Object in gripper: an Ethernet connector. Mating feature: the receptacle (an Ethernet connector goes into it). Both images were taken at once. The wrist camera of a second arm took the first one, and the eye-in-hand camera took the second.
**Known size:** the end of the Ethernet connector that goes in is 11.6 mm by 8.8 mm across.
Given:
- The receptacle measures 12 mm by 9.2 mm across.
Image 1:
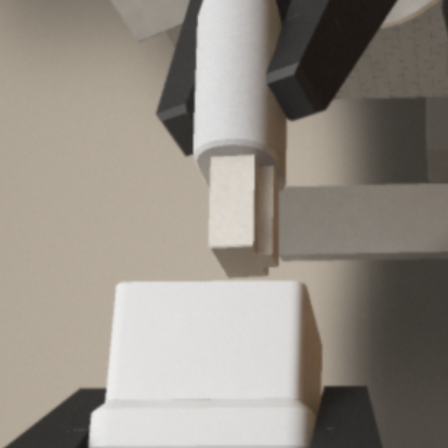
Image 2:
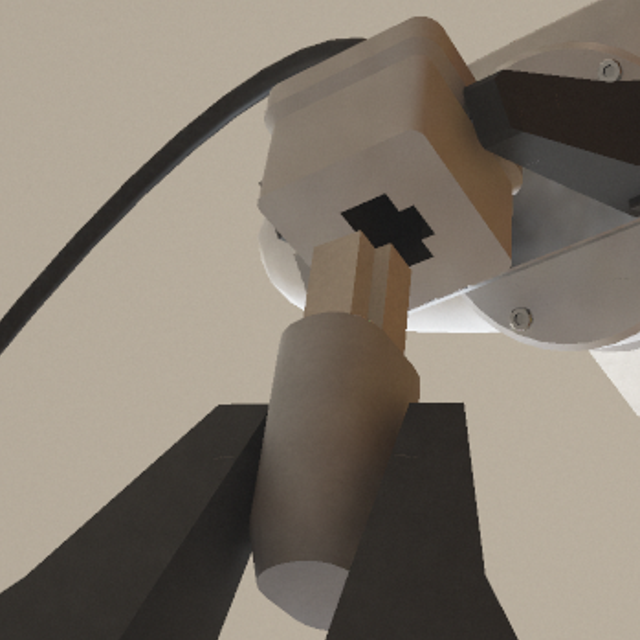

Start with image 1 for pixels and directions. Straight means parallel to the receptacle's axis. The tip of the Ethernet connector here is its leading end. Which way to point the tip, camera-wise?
Toward the camera.

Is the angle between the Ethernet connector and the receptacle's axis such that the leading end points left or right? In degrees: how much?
2° right

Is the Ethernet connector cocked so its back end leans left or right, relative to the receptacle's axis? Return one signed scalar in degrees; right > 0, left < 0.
-2

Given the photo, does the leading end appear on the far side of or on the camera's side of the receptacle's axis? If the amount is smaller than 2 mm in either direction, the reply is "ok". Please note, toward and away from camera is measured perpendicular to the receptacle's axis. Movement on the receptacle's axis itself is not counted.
far side

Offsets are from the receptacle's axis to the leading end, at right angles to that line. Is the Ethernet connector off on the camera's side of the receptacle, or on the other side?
the other side
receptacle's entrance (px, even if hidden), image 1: (228, 319)
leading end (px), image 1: (239, 262)
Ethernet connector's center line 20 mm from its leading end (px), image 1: (241, 145)
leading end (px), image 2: (362, 269)
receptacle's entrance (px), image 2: (387, 235)
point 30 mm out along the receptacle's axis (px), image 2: (369, 407)
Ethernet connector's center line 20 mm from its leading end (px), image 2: (348, 395)
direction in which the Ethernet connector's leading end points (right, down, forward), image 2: [0.00, -0.82, 0.57]
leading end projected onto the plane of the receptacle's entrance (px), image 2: (370, 209)
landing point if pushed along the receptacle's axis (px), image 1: (236, 331)

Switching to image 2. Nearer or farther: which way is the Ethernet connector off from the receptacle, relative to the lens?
Nearer

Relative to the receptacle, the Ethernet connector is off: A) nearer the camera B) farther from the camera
A

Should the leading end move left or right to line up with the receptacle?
right

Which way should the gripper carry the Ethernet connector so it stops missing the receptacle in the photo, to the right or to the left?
It should carry it to the right.

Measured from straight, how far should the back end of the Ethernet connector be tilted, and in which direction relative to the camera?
2°, toward the camera

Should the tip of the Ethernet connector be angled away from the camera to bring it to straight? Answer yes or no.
yes
